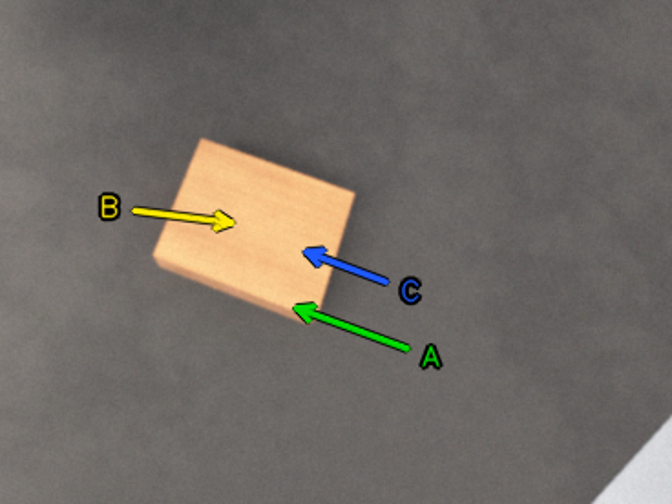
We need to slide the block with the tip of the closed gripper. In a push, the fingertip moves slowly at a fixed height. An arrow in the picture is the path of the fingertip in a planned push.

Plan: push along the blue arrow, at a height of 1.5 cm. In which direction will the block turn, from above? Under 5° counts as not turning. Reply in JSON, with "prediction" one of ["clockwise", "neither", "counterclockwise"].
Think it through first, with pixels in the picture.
The push goes from (386, 281) to (307, 252).
In the picture, it goes mostly left.
The center of mass is at (254, 230).
The push's line passes through the center of mass.
Pushing left, through the center of mass, slides it with almost no turn.
Answer: {"prediction": "neither"}
